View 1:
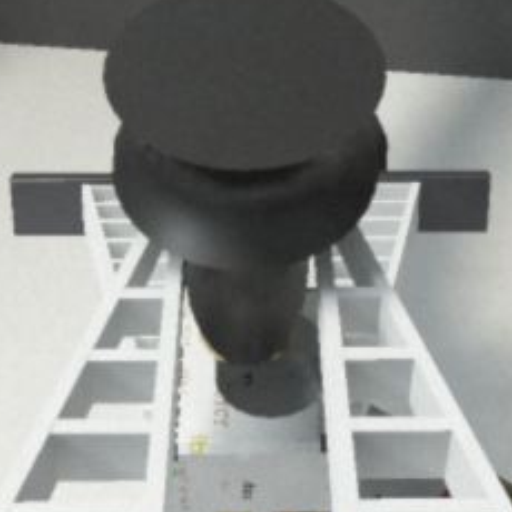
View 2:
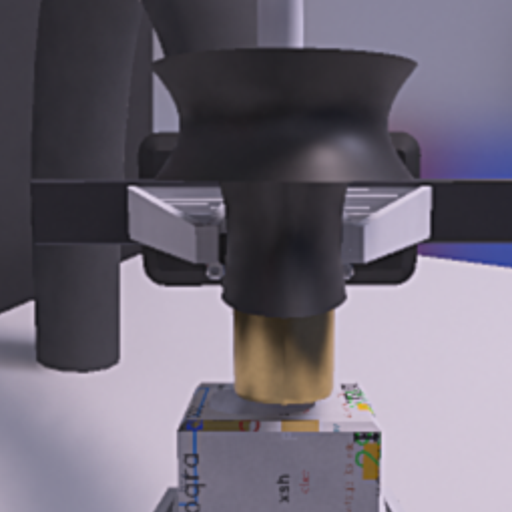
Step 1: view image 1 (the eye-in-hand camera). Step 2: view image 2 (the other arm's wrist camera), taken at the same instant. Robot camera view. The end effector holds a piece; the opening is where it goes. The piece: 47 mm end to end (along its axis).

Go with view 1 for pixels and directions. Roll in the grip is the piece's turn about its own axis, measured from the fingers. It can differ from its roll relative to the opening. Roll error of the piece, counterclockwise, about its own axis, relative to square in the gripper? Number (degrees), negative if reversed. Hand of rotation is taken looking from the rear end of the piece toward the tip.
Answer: 0
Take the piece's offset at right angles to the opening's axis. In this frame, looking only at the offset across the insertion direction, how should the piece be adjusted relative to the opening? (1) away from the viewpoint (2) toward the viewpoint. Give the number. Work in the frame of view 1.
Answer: 2
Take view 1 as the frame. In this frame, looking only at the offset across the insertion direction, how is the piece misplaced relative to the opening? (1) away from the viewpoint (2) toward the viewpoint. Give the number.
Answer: 1
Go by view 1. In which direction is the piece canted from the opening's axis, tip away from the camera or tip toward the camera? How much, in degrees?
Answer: toward, 2 degrees
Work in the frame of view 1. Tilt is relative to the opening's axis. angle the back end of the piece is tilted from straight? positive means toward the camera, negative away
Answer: -2°
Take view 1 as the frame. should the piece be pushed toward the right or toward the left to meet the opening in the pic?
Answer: toward the right
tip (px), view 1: x=247, y=319
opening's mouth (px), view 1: x=269, y=359
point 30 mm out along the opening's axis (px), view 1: x=270, y=212
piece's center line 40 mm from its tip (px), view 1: x=245, y=106
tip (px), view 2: x=283, y=388
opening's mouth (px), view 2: x=261, y=399
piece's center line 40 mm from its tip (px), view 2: x=283, y=120
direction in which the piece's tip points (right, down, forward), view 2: [0.00, 0.96, 0.29]
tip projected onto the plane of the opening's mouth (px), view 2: x=283, y=407
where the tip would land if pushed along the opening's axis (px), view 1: x=247, y=332
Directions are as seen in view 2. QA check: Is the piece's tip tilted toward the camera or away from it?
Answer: The tip is tilted 2° away from the camera.
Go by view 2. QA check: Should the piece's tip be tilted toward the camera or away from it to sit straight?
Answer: The tip should be tilted 2° toward the camera.
